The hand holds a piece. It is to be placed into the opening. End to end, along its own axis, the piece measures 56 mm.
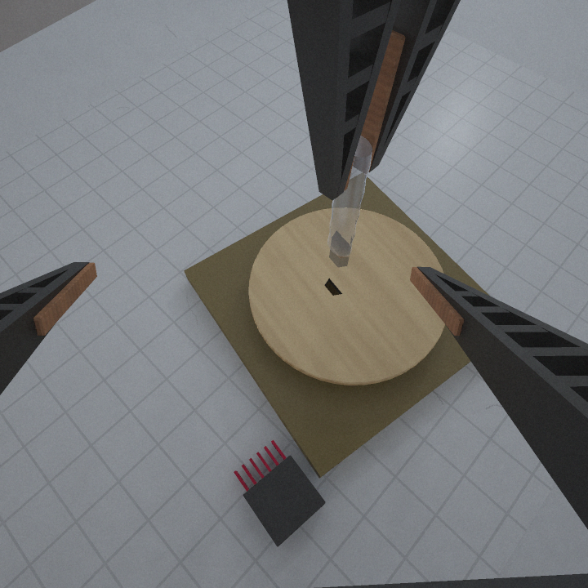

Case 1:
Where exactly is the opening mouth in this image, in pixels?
(332, 288)
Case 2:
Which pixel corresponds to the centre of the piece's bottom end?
(336, 260)
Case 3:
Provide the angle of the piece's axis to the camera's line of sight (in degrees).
33
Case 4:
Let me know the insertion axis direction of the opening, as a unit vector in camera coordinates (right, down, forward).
[0.00, 0.47, 0.89]
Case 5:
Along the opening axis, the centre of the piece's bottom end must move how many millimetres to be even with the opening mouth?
21.6 mm
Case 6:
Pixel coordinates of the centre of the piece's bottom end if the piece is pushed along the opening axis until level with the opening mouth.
(332, 287)
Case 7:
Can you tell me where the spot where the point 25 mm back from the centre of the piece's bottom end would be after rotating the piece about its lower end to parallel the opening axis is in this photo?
(343, 219)
